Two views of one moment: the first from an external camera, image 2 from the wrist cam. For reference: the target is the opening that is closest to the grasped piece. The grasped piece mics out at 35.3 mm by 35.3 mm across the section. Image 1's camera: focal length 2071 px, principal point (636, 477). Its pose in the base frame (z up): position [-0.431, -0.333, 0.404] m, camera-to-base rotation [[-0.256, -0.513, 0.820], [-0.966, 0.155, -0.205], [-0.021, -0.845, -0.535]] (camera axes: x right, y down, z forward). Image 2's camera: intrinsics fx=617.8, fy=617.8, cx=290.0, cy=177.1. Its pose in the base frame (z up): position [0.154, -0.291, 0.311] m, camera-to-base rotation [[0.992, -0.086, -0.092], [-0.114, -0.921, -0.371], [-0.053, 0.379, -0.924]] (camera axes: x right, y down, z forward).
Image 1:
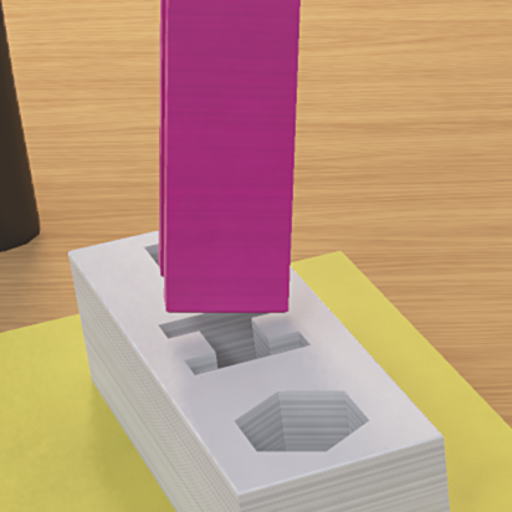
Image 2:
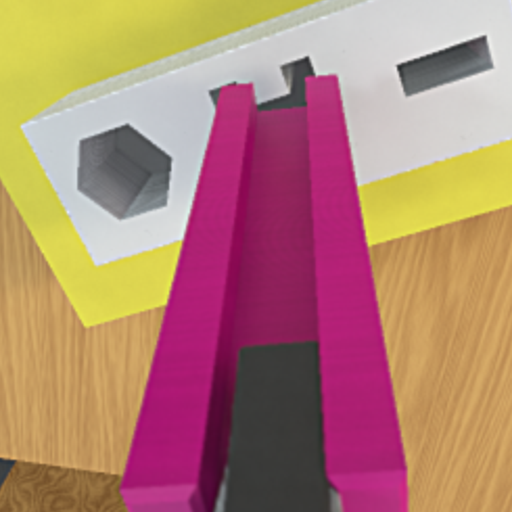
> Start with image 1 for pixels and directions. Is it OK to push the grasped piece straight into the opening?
Not yet. Swing the grasped piece's rear end 8° left and 2° to the near side, pivoting on its leading end. Turn it 14° counterclockwise, as seen from its rear end. Shift the grasped piece 1 mm right and 4 mm to the near side. Then push it straight in.
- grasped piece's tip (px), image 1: (222, 290)
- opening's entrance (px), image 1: (233, 334)
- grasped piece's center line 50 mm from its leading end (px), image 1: (226, 130)
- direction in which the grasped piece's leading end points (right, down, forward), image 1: [-0.11, 0.88, 0.47]
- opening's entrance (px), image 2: (276, 122)
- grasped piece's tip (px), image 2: (286, 130)
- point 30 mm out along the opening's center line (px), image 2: (269, 153)
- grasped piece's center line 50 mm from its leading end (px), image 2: (284, 218)
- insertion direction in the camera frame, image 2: [0.05, -0.38, 0.92]
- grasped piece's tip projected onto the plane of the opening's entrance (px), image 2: (288, 118)
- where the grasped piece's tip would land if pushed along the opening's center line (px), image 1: (228, 329)
